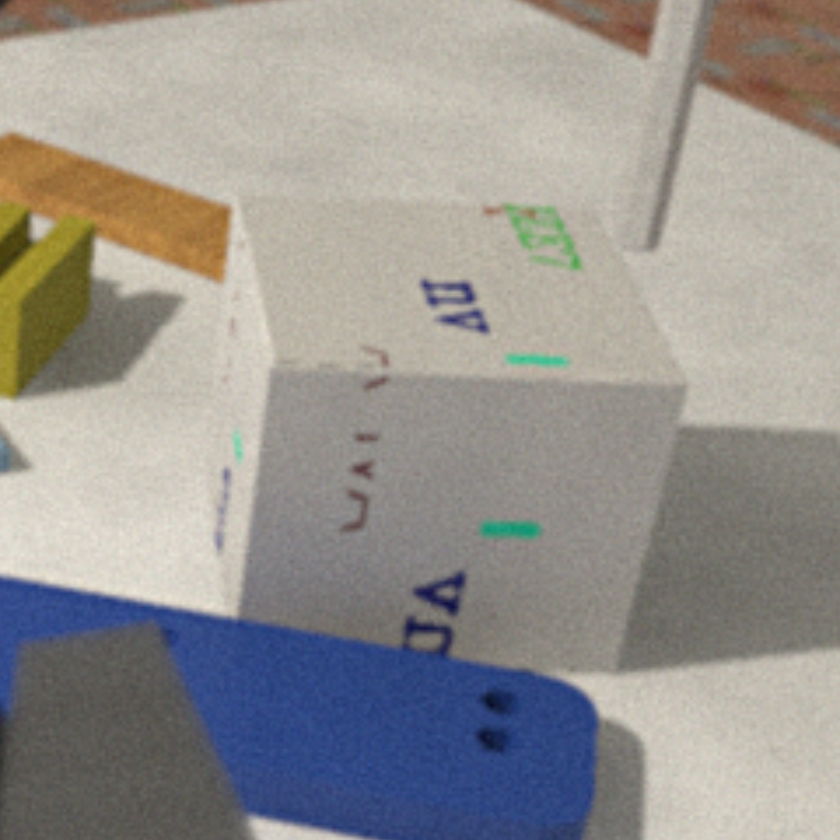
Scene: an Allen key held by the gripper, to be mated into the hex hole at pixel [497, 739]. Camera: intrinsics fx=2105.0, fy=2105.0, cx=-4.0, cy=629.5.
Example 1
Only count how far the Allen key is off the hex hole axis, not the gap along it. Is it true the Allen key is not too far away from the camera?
Yes
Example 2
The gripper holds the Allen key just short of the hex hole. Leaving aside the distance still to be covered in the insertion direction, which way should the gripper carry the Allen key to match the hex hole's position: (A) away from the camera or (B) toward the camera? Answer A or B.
A
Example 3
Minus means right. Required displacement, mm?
2.6 mm
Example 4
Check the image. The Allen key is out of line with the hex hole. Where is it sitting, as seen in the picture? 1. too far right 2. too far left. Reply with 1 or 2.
1
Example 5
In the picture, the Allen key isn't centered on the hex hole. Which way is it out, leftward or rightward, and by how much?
Rightward, 2.6 mm
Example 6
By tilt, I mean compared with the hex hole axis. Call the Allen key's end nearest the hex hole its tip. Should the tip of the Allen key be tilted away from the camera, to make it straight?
Yes
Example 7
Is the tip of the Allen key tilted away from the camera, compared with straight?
No
